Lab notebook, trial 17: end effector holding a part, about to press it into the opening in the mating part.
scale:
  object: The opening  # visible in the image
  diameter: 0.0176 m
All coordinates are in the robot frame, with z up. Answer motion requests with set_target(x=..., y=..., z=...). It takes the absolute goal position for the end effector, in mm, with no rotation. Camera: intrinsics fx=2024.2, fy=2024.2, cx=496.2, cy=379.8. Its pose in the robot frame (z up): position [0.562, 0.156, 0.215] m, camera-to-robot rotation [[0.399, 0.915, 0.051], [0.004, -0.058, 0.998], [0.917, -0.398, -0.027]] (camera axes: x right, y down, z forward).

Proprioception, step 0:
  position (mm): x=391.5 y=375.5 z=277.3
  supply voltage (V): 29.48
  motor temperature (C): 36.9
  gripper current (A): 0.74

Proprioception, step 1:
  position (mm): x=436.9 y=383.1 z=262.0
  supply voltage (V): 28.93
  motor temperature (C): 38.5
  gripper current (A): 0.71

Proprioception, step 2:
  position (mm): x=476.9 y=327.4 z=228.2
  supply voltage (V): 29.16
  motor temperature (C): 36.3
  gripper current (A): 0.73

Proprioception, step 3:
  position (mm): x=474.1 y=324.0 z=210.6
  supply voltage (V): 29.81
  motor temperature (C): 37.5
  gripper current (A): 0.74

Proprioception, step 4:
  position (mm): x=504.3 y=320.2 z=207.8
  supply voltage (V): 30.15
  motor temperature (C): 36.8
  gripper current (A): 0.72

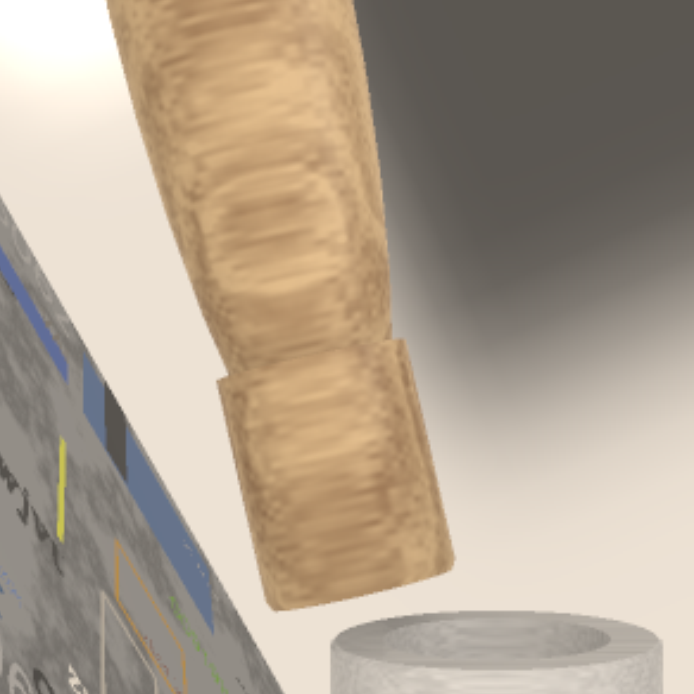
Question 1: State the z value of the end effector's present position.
207.8 mm
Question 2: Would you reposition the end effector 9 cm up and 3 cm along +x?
set_target(x=534.3, y=320.2, z=297.8)
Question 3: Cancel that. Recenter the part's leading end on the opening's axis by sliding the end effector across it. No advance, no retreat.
set_target(x=508.6, y=314.7, z=217.6)
